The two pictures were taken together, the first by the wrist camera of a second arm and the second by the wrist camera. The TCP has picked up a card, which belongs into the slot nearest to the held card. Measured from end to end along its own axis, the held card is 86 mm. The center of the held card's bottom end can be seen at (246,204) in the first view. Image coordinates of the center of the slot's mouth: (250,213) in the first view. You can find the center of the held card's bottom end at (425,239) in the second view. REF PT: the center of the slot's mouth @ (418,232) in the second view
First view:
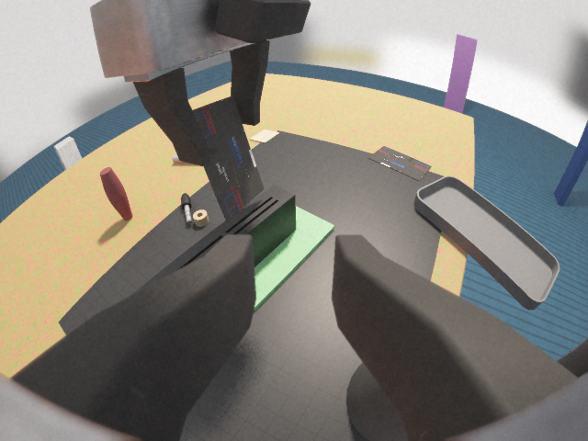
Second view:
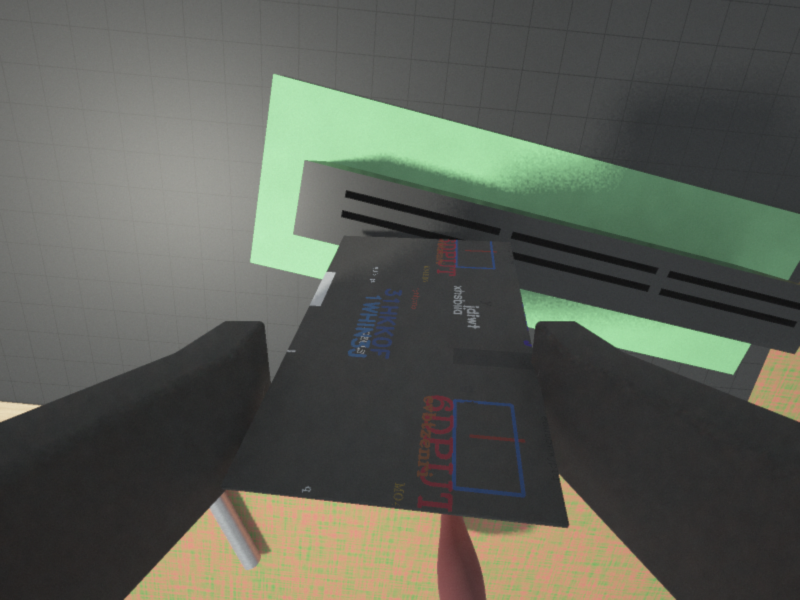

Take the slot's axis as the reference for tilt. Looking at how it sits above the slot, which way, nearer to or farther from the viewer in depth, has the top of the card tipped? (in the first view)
Away from the viewer
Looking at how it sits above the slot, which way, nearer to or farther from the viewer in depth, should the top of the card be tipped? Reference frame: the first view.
Toward the viewer
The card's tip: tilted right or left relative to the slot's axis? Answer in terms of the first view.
right
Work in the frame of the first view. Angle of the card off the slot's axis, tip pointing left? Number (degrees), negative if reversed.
-9.8
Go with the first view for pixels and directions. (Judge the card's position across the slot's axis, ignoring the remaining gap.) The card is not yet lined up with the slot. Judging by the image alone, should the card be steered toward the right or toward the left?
Toward the right
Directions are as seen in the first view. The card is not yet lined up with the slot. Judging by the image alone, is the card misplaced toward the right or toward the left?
Toward the left
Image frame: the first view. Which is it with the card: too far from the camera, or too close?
Too close to the camera, 1.0 mm.
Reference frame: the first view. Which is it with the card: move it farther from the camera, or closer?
Move it farther from the camera, 1.0 mm.
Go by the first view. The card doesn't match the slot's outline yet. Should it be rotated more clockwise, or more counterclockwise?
It should be rotated more clockwise.
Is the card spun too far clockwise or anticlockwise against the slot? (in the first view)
anticlockwise
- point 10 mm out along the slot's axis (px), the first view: (248,205)
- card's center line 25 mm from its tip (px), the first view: (236,176)
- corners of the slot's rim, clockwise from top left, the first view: (225,231), (271,196), (273,197), (227,233)
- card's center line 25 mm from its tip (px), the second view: (418,283)
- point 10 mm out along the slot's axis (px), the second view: (419,237)
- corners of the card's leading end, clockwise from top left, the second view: (348,235), (505,241), (505,244), (348,237)
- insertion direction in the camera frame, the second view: [0.01, -0.32, 0.95]
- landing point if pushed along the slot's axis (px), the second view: (423,233)
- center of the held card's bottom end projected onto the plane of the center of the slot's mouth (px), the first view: (248,215)
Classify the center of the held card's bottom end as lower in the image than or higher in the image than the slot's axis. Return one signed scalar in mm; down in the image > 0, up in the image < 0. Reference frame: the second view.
0.5
